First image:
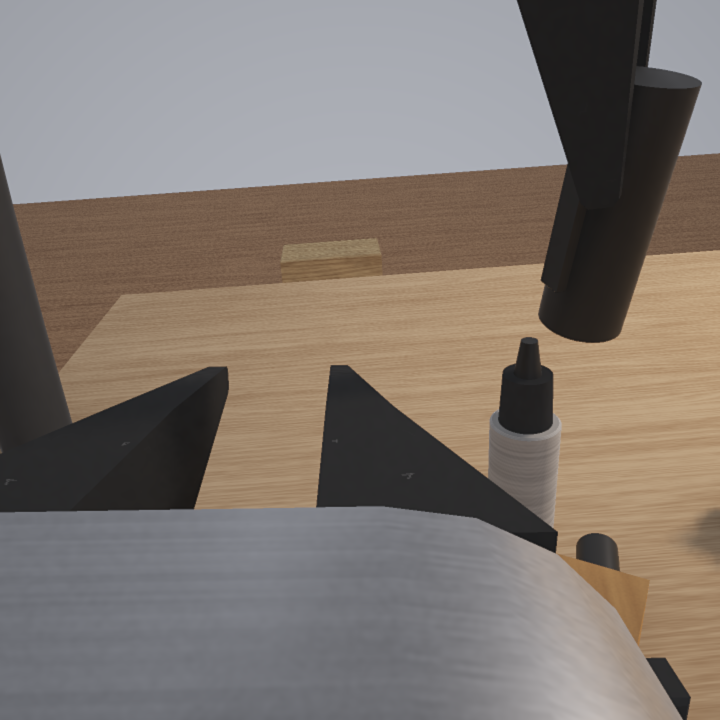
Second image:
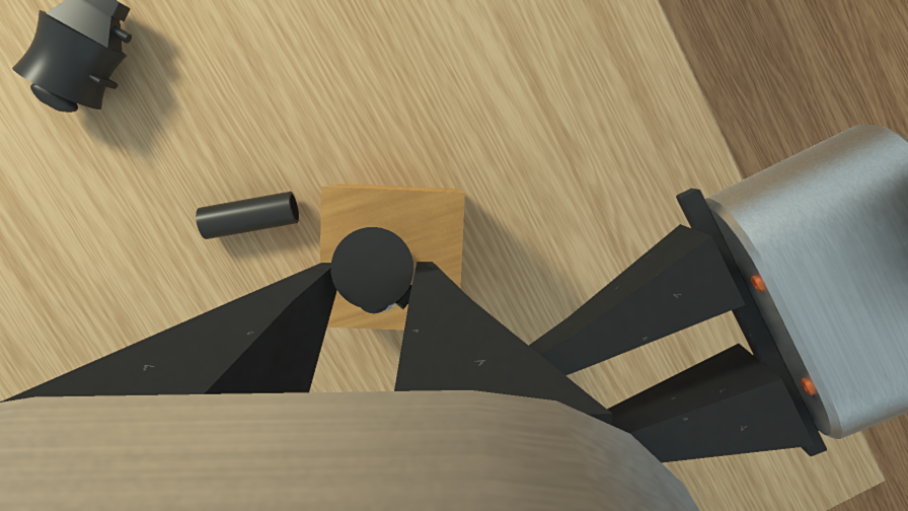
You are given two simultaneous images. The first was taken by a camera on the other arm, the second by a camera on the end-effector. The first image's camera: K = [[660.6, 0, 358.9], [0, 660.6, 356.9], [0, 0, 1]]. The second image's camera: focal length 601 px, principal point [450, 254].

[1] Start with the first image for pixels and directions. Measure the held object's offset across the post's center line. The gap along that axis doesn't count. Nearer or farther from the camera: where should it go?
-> farther
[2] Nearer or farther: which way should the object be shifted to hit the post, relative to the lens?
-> Farther
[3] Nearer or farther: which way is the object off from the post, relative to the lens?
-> Nearer
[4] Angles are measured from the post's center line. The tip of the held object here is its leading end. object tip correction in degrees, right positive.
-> 9
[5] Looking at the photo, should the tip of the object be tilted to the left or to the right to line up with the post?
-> To the right.
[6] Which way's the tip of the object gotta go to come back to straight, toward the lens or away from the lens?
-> Toward
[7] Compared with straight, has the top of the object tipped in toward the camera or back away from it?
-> It has tipped 7 degrees in toward the camera.
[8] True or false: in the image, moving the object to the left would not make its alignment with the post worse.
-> True
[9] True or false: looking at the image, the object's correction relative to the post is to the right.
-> False
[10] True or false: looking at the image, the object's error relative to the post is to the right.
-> True
